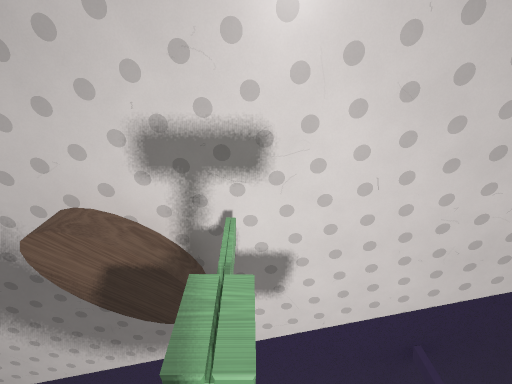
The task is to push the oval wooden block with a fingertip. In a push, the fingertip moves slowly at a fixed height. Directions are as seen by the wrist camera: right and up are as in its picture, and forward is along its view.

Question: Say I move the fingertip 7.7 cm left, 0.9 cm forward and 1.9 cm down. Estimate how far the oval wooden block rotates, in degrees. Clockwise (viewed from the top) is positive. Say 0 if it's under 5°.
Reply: -14

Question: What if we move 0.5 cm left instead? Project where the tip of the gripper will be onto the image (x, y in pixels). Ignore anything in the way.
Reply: (224, 231)

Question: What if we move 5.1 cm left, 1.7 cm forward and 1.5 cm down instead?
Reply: (164, 247)
